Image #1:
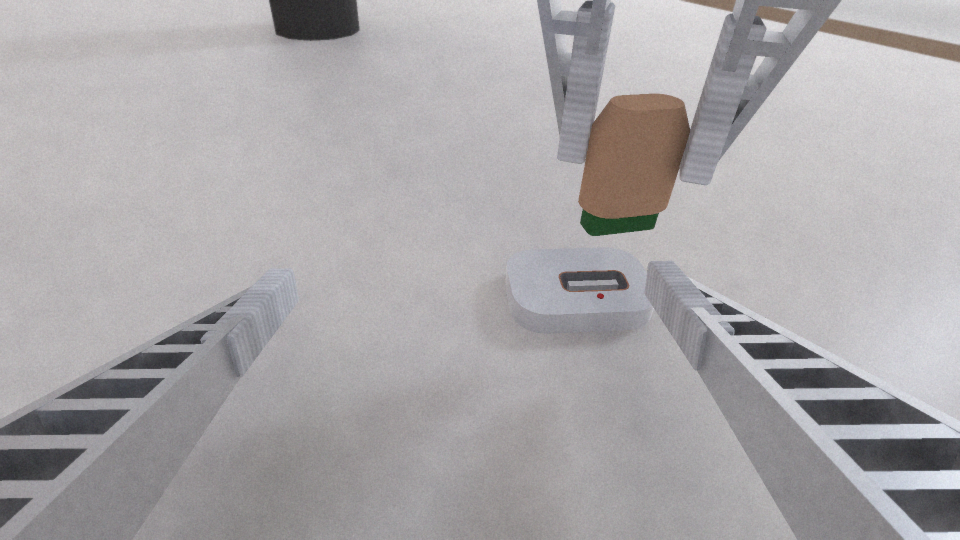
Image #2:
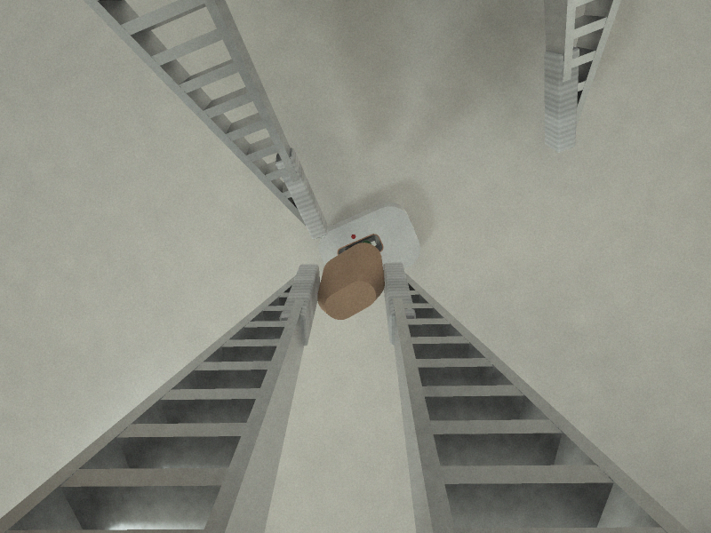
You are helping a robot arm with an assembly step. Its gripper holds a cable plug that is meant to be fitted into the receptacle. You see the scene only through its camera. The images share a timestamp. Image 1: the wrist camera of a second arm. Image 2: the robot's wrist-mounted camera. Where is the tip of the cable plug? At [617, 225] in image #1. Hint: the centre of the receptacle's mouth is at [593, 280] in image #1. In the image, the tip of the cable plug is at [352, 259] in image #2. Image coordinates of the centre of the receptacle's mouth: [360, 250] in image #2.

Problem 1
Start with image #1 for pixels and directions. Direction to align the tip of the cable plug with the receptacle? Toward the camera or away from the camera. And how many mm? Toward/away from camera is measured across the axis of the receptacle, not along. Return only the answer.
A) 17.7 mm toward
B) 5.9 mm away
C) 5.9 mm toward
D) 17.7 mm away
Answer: B
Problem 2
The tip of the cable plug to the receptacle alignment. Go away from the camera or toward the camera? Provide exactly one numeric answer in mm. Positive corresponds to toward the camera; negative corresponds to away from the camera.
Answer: -5.9
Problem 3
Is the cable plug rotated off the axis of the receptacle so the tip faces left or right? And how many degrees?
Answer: 0°
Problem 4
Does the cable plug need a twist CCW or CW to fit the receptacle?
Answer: It needs an 8° twist CW.
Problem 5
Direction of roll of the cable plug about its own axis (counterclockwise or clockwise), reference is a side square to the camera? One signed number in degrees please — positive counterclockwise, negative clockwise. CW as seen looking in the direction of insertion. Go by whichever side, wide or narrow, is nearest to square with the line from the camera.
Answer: 33
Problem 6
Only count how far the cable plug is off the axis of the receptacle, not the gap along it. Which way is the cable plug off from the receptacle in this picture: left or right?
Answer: right
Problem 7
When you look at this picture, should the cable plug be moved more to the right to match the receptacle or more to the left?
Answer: left
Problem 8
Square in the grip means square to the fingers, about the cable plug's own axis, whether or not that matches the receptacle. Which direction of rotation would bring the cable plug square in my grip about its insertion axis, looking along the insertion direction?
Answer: Clockwise
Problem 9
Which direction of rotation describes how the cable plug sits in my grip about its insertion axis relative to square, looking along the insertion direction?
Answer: Counterclockwise
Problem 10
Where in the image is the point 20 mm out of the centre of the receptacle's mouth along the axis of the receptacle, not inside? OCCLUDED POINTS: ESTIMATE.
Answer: [606, 224]
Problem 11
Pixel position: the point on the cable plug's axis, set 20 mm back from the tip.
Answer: [634, 153]
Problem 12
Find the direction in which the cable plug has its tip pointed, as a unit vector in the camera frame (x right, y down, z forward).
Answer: [-0.03, 0.78, 0.62]
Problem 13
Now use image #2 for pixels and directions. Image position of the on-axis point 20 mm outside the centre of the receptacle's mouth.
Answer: [359, 268]
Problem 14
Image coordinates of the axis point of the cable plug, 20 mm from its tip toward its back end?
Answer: [351, 282]
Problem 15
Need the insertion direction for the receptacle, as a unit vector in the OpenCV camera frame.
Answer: [0.01, -0.41, 0.91]
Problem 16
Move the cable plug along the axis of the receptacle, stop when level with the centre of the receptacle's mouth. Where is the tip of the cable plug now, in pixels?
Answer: [354, 237]
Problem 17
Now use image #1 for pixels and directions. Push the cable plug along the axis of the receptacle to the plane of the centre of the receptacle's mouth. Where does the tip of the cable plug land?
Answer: [599, 295]
